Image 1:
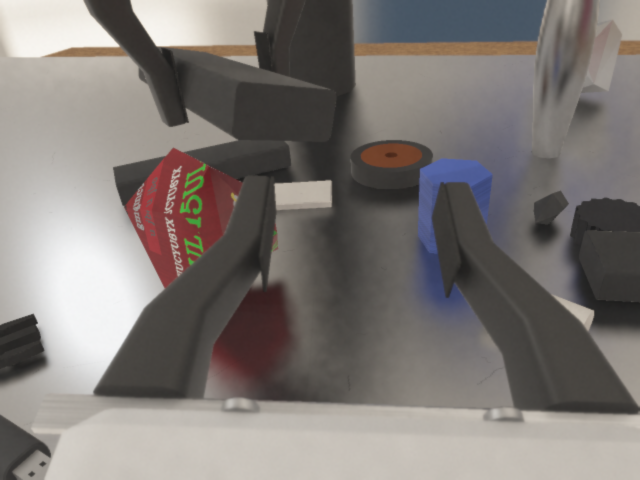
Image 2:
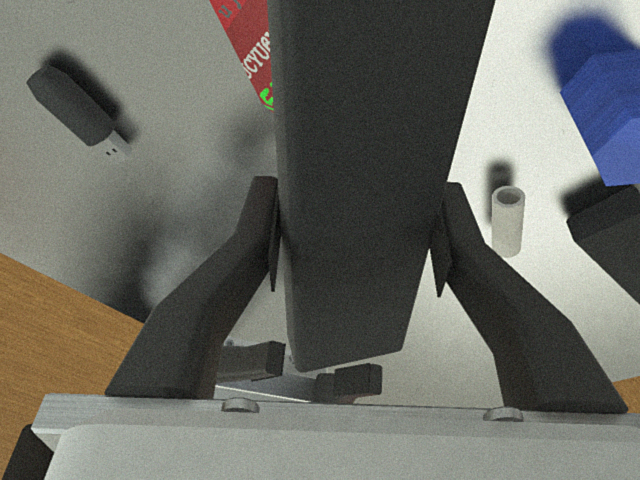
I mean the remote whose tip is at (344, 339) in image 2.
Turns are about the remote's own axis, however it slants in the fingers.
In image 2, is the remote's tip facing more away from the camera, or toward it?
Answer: Away

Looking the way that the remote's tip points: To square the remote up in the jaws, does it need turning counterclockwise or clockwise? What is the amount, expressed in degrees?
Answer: Clockwise, 16°

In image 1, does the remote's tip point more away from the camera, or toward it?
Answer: Toward

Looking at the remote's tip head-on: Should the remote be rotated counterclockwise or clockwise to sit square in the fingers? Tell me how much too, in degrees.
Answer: Counterclockwise, 16°
